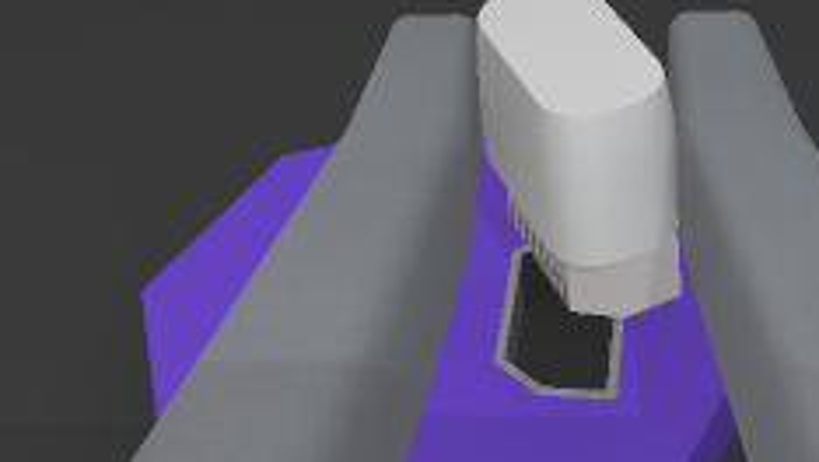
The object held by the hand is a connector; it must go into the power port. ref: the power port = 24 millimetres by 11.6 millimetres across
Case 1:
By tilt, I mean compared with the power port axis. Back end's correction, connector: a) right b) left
a

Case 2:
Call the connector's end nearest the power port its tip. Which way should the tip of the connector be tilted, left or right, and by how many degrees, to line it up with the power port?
Left, 4 degrees

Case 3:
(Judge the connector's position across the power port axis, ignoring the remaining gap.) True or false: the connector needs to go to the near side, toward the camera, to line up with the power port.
False

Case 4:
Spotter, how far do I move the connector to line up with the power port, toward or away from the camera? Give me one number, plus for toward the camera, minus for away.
-1.2 mm

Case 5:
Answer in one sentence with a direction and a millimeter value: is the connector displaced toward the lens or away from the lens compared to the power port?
It is displaced 1.2 mm toward the lens.

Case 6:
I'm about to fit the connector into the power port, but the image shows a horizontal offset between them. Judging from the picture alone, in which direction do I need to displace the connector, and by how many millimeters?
Left, 2.5 mm.

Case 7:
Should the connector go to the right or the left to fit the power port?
It should go to the left.

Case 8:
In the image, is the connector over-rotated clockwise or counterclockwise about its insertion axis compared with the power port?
counterclockwise
